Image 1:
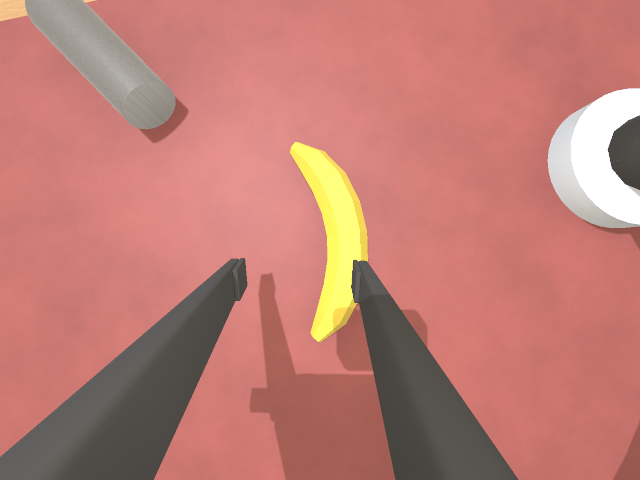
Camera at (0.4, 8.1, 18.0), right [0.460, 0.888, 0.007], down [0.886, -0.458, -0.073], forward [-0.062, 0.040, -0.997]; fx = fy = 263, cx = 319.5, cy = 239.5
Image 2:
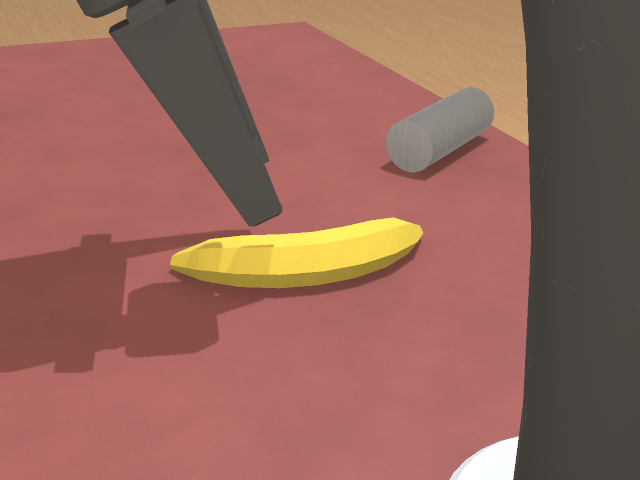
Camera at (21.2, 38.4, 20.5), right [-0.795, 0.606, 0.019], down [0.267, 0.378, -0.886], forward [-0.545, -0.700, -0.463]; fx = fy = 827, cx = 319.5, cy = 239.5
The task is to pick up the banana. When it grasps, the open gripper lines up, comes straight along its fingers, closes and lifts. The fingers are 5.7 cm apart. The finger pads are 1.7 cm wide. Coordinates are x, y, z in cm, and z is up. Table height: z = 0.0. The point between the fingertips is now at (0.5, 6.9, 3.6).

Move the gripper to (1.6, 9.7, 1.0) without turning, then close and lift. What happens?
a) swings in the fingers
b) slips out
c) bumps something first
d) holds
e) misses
d

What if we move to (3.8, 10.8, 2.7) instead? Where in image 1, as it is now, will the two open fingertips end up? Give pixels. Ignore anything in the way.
(338, 289) and (437, 291)
